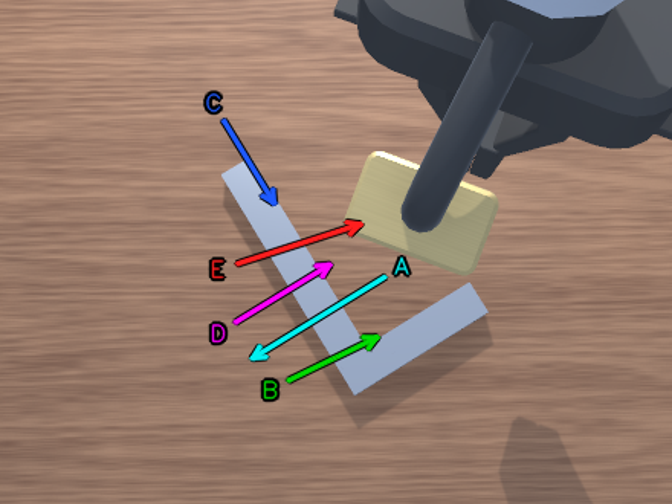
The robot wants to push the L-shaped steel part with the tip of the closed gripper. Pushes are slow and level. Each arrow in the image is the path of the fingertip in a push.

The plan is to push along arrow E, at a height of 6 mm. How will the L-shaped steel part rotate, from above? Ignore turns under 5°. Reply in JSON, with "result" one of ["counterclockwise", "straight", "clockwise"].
{"result": "clockwise"}
